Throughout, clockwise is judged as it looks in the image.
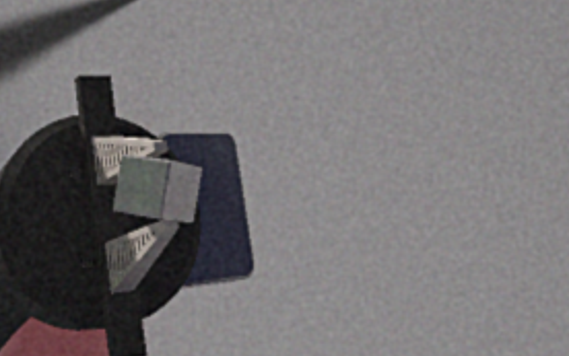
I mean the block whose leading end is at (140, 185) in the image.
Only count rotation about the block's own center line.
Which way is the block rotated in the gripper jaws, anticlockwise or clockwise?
clockwise

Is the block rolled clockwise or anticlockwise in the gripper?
clockwise

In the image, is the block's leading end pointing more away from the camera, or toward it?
toward
